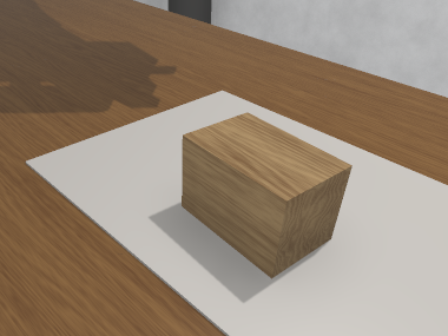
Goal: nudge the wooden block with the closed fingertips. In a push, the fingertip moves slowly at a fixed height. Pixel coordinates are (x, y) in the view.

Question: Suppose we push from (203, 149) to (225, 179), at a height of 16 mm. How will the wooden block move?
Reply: It slides along with almost no turn.
